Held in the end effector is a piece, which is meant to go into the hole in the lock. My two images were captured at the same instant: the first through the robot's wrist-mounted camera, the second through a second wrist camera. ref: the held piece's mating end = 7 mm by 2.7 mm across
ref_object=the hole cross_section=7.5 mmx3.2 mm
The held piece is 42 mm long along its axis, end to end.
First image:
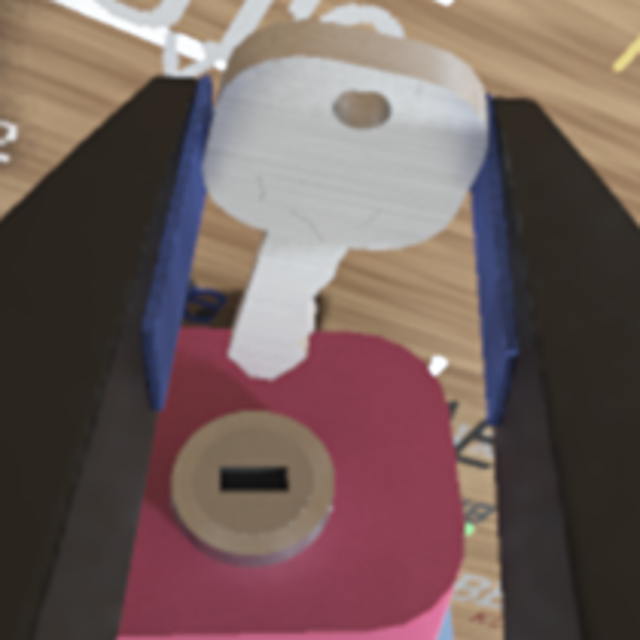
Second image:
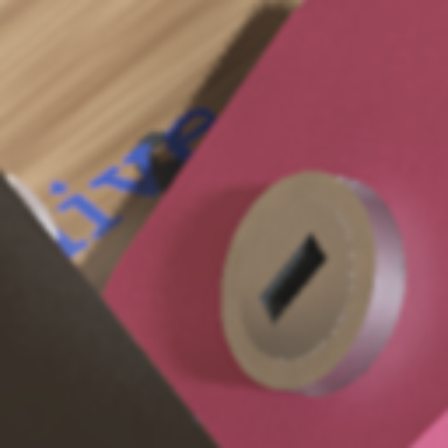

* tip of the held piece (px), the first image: (261, 364)
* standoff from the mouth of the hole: 22 mm
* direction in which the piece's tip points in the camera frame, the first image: [-0.27, 0.64, 0.72]

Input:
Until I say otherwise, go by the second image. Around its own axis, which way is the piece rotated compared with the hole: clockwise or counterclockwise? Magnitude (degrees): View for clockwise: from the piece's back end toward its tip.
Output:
4.9 degrees clockwise
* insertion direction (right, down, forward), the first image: [-0.13, 0.74, 0.65]
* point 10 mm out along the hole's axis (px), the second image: (181, 251)
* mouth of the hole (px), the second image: (292, 278)
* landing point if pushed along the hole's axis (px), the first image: (251, 491)
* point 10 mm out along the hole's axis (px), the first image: (258, 425)
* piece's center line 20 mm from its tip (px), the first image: (307, 241)
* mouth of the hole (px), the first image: (254, 479)
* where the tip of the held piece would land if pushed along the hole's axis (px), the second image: (298, 294)

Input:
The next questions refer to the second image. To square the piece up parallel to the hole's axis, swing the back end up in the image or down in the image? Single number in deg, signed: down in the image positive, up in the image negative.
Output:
1.9
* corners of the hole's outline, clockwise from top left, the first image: (219, 466), (288, 466), (288, 492), (218, 492)

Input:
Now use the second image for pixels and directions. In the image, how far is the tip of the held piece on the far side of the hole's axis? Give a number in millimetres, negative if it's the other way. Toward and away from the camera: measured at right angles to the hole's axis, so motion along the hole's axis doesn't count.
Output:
-1

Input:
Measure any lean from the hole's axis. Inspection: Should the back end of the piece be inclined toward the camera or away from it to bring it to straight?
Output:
The back end should be inclined 10.7° away from the camera.
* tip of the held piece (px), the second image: (44, 232)
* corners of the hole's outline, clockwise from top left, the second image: (311, 231), (328, 259), (273, 325), (258, 297)

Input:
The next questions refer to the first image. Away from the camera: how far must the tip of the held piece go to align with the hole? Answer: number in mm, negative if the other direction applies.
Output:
2

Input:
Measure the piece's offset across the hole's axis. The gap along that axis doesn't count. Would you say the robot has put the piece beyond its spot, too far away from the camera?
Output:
No
